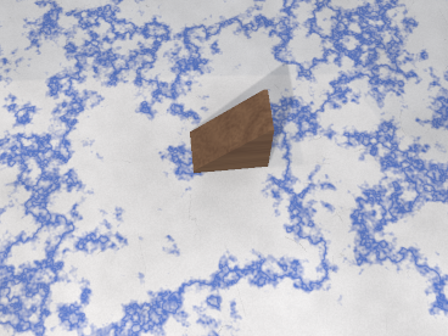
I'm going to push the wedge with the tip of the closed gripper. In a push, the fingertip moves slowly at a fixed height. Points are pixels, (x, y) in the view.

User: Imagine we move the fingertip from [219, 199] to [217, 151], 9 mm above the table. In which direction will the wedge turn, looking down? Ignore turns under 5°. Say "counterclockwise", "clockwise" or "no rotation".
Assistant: clockwise

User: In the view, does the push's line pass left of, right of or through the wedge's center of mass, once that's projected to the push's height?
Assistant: Left of it

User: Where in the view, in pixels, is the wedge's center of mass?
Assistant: [240, 137]

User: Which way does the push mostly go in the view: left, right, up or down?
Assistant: up
